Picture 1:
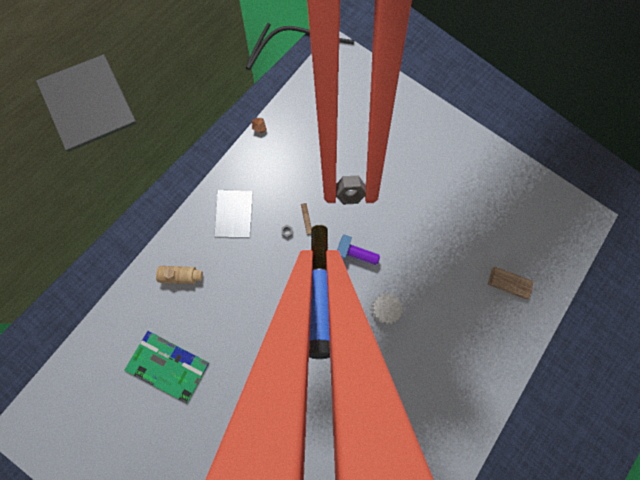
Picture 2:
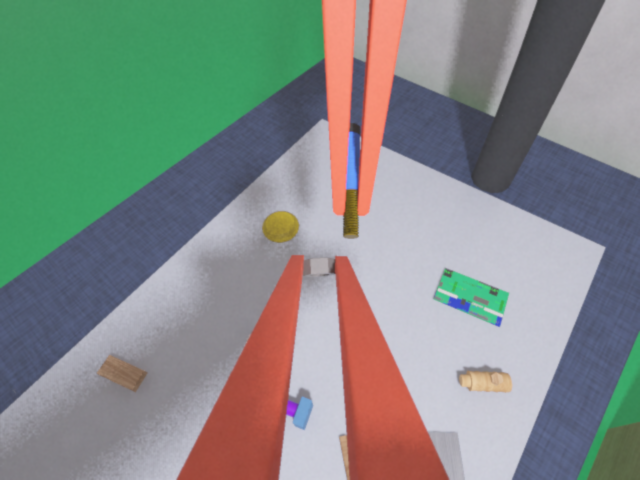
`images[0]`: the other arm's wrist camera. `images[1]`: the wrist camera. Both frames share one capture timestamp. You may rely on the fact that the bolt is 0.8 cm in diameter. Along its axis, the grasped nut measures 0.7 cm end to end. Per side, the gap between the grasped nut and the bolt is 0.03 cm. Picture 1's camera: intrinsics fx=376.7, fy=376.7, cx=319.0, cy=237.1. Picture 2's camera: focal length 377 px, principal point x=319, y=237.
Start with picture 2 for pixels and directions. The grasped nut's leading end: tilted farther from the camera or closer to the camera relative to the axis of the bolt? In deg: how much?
Closer, 4 degrees
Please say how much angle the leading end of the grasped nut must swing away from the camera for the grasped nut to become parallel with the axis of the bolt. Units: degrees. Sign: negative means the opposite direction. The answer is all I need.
4
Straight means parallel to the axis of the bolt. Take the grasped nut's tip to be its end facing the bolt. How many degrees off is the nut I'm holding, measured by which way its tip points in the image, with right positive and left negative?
-5°
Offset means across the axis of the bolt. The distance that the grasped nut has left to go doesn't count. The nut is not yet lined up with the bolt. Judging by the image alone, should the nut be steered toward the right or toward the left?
Toward the right
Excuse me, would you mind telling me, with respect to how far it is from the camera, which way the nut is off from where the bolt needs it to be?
Too near the camera
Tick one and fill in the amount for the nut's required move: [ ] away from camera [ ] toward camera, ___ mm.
Away from camera, 8.3 mm
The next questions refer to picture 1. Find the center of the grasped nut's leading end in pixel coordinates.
x=351, y=196
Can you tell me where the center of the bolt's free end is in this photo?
x=319, y=228
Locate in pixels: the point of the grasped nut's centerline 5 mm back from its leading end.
x=350, y=188
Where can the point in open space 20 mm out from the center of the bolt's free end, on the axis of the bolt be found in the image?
x=319, y=194
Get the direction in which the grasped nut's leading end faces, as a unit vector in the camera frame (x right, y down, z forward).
[0.09, 0.82, -0.56]
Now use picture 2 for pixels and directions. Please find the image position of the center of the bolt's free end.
x=350, y=236
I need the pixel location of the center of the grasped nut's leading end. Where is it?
x=318, y=259
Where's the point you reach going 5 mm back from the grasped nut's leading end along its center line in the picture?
x=319, y=271
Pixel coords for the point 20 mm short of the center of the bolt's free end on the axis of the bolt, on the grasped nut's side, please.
x=350, y=279
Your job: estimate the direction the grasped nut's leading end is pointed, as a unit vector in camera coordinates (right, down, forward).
[-0.06, -0.98, 0.21]
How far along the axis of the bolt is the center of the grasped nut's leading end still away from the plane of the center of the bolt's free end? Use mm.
13.0 mm
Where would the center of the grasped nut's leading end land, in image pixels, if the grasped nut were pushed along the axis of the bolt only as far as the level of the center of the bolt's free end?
x=319, y=231
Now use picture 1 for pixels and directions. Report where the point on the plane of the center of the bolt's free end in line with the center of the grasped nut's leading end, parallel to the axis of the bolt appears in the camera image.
x=352, y=219
